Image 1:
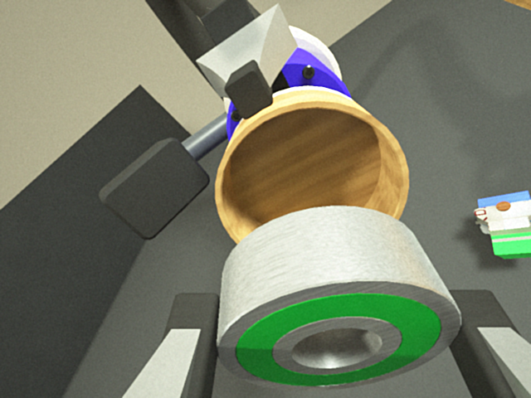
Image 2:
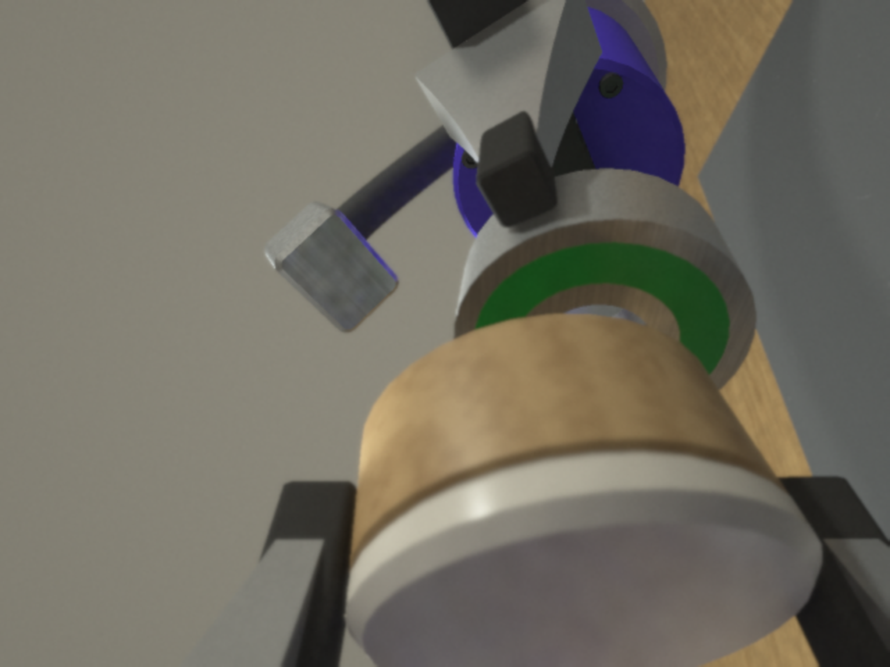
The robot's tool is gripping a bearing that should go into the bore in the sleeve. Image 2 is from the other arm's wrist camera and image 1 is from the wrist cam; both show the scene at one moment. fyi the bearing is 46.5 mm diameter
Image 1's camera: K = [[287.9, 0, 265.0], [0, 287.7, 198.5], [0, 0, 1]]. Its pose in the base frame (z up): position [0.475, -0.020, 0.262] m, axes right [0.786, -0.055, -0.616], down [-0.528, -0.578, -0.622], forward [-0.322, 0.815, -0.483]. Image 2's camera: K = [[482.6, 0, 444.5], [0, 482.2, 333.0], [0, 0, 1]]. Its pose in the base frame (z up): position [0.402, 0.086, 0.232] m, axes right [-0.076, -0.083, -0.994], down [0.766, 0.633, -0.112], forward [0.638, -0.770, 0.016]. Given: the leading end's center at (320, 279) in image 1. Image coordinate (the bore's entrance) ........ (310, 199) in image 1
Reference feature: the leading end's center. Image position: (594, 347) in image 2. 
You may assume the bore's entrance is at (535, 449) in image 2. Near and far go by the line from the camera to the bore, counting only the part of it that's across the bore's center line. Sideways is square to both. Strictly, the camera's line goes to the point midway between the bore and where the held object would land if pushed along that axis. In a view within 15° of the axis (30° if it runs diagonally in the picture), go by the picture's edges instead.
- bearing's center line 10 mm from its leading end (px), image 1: (329, 319)
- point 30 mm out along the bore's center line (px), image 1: (327, 284)
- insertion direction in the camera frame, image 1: [0.03, -0.49, 0.87]
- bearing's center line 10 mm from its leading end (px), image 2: (589, 309)
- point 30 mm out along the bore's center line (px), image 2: (504, 321)
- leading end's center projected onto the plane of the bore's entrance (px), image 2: (626, 420)
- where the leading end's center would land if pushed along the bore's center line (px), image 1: (312, 240)

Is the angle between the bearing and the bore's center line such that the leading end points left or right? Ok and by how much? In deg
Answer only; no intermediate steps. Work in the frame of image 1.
2 degrees left

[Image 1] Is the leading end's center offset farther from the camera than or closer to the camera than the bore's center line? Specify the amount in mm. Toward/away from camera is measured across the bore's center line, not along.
13.3 mm farther

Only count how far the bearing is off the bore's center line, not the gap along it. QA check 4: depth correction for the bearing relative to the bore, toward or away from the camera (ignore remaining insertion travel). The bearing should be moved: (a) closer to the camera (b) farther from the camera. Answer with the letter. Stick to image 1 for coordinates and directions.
a

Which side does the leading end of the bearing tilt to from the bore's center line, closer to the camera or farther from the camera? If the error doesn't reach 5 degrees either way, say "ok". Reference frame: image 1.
closer

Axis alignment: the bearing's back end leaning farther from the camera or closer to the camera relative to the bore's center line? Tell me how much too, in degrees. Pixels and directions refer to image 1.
11 degrees farther

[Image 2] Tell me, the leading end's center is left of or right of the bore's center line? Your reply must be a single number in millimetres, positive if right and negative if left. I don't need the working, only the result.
13.3

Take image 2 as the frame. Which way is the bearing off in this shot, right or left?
It's off to the right.
